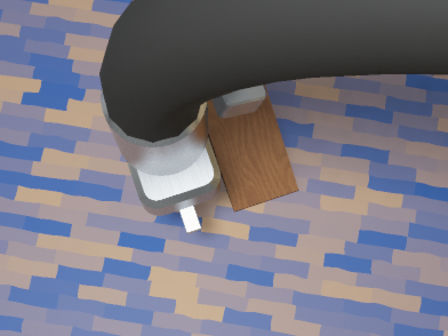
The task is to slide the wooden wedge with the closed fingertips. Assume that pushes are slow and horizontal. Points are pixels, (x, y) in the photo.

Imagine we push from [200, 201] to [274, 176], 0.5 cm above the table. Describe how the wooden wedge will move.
It slides, and turns counterclockwise by about 45° (seen from above).
